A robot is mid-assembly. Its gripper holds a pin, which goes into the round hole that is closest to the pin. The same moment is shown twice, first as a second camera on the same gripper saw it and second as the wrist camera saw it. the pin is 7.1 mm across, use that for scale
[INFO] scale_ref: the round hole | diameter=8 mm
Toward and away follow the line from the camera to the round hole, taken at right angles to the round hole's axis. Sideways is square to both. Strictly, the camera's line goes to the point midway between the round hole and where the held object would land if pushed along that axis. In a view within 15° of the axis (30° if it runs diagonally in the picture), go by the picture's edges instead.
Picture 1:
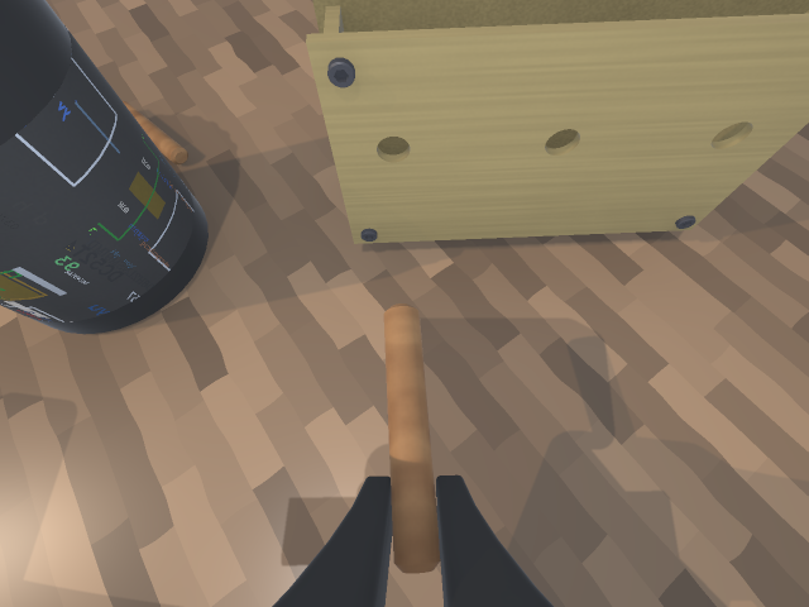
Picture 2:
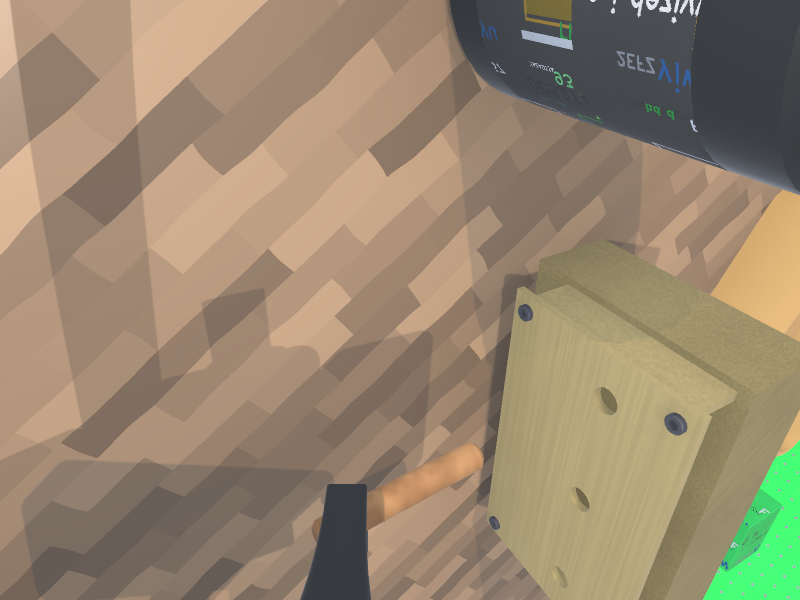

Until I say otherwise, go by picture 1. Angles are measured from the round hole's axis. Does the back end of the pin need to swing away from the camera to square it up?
Yes
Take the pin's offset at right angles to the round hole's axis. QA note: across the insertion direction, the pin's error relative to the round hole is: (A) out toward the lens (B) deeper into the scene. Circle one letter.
B
